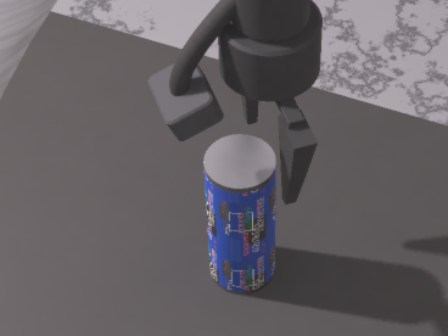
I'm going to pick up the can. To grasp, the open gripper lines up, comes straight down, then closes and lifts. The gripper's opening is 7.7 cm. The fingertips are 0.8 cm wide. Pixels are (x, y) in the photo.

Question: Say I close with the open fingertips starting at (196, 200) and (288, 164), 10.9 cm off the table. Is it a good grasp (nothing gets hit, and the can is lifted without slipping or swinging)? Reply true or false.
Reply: true
